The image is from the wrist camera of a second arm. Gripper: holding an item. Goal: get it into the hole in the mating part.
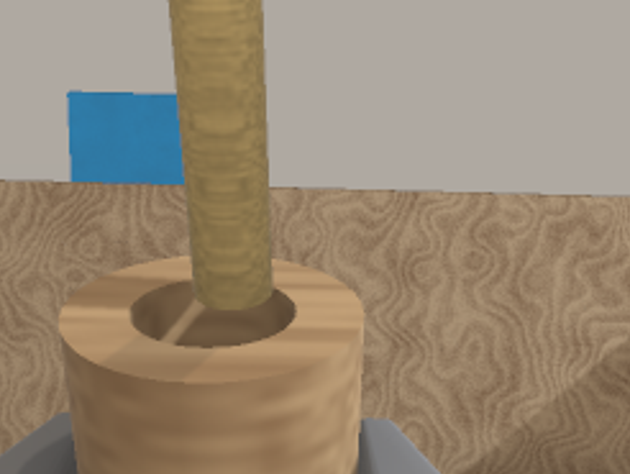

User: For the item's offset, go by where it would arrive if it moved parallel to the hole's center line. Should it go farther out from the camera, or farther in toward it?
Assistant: Farther in toward the camera, 2.8 mm.

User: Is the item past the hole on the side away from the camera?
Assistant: Yes

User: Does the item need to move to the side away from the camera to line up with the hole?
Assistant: No

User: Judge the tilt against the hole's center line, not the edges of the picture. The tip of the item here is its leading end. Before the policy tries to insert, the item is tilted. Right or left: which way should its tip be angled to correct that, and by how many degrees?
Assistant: Left, 1.6 degrees

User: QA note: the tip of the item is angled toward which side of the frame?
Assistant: Right

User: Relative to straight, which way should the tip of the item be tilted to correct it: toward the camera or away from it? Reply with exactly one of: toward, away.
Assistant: toward

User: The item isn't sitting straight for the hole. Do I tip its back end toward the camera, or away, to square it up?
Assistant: Away

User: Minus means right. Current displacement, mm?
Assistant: -2.0 mm

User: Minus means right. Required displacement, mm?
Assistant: 2.0 mm

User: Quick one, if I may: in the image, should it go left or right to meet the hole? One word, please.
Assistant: left
